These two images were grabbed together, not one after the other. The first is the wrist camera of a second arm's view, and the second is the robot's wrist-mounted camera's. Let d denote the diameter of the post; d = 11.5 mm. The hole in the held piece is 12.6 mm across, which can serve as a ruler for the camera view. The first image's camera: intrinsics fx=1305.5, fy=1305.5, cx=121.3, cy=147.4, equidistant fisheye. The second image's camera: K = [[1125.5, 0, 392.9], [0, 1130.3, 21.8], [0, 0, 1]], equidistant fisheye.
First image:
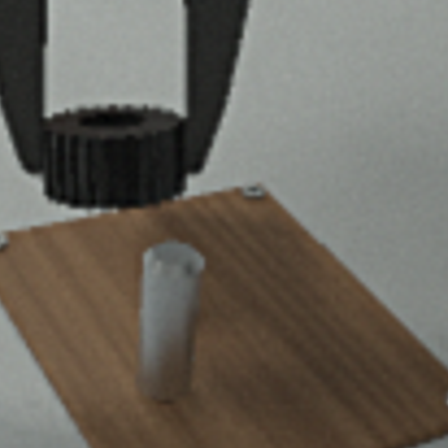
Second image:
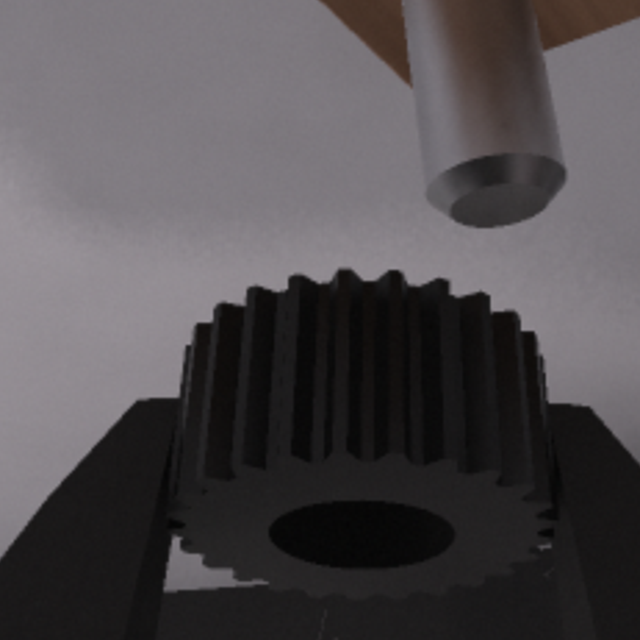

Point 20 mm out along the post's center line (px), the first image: (181, 161)
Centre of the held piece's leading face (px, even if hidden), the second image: (363, 373)
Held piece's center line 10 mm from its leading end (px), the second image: (362, 495)
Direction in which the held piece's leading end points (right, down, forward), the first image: [0.03, 0.97, 0.25]
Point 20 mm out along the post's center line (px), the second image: (536, 451)
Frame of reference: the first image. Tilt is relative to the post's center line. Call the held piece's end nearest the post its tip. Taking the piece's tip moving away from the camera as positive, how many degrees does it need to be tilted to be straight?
14°
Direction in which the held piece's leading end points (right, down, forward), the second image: [0.00, -0.66, 0.75]
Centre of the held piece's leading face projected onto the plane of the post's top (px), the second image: (350, 218)
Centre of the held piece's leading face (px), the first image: (114, 190)
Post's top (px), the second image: (499, 206)
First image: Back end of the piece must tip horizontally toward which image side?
Right
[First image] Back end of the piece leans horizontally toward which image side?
Left
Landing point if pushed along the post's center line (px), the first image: (111, 248)
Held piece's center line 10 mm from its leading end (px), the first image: (112, 137)
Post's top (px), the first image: (174, 253)
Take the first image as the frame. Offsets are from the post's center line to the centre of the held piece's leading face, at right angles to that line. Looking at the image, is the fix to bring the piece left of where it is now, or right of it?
The fix is to bring it right.
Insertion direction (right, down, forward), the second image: [-0.10, -0.82, 0.57]
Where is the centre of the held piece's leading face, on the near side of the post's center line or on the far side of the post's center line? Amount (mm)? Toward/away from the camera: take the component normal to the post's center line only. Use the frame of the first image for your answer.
Far side, 0.5 mm
